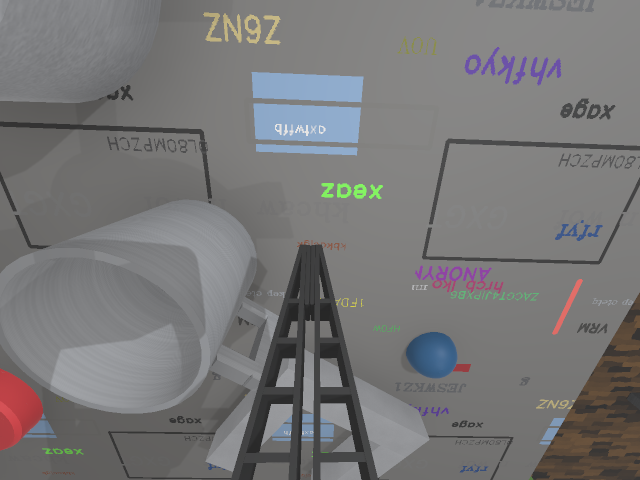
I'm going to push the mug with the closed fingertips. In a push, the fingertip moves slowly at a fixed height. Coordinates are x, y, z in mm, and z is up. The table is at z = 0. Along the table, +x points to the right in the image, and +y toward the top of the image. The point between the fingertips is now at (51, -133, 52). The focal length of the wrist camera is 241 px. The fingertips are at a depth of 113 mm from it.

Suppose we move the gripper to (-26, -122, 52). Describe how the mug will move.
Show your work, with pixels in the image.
The push goes from (311, 255) to (139, 235).
In the image, it goes mostly left.
The center of mass is at (181, 287). Projected to the push's height, it's at (161, 307).
The push's line passes above the center of mass.
Pushing left, above the center of mass, turns it counterclockwise.
Answer: It slides, and turns counterclockwise by about 35° (seen from above).
